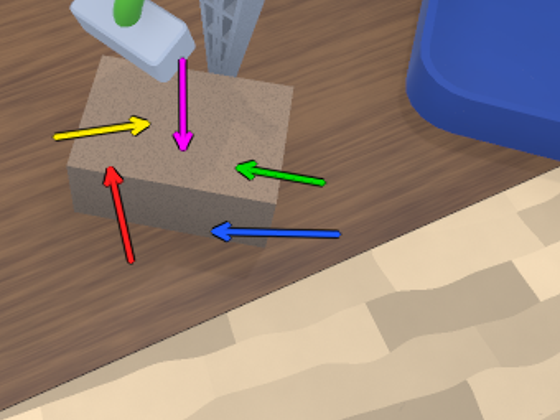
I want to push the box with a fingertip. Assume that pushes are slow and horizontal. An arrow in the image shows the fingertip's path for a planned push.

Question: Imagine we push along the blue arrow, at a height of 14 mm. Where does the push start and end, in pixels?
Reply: From (337, 234) to (214, 231)

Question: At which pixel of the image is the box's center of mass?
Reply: (182, 150)

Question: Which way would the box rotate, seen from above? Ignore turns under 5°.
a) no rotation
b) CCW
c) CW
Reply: c
